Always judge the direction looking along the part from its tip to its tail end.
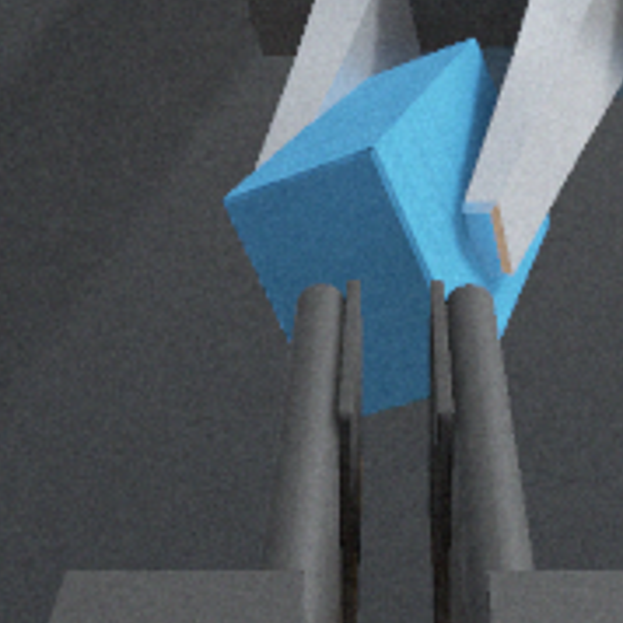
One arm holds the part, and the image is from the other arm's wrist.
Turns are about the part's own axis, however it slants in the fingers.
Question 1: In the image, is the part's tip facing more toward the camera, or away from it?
Toward

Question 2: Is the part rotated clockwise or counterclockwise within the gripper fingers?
Counterclockwise

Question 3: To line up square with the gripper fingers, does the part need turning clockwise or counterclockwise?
Clockwise
